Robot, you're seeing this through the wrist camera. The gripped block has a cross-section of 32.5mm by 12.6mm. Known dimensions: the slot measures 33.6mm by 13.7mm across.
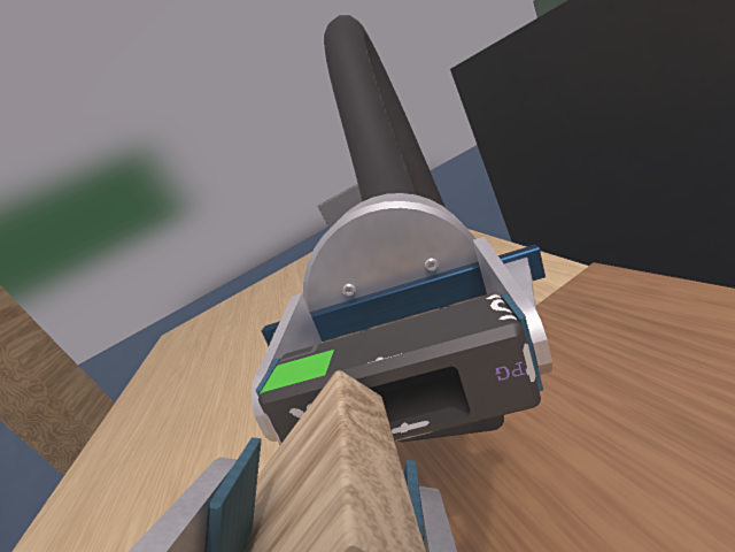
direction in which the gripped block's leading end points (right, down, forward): [-0.14, -0.18, 0.97]
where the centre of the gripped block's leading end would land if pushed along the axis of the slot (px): (322, 424)

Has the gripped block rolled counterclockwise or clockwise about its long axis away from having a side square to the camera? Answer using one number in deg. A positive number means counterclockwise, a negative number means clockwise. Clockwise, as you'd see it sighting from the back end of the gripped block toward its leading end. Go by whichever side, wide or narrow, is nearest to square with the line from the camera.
-33

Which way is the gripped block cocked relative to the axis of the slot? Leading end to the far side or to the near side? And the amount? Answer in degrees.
8° to the far side

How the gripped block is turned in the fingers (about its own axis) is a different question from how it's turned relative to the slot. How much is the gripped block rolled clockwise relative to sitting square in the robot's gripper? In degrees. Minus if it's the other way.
29

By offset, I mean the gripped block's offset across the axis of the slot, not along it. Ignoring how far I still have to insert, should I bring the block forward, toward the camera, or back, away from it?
I should bring it forward.

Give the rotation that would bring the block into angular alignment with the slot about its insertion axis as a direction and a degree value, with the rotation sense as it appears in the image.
clockwise 34 deg
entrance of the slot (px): (392, 408)
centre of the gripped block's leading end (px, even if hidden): (318, 439)

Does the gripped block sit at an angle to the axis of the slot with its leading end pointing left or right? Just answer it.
left

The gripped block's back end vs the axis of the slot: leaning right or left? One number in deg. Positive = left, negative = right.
-9
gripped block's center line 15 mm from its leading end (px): (316, 488)

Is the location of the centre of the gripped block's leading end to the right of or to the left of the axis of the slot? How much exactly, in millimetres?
15.6 mm left
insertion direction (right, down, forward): [0.05, -0.30, 0.95]
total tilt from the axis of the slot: 13°
